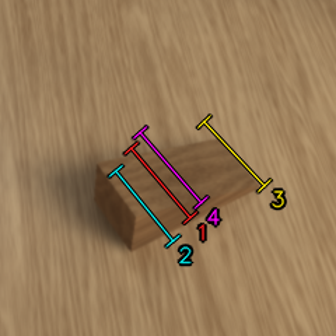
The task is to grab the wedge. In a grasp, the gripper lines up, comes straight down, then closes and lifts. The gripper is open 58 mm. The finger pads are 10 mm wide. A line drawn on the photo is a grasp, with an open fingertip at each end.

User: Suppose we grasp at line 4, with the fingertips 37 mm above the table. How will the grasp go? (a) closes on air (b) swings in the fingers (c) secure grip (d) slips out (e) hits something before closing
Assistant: a
